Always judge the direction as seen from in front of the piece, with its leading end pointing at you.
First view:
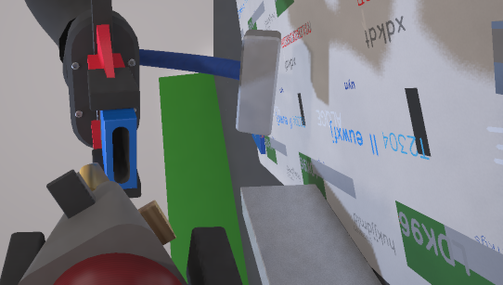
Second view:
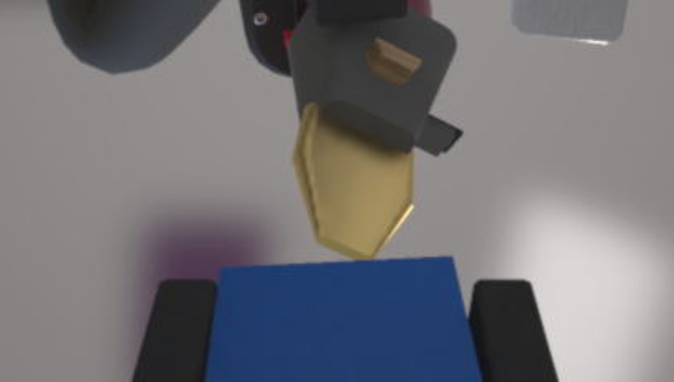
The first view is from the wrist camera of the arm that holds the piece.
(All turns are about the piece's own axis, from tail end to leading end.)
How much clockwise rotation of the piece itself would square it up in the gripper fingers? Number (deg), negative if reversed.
-28.5
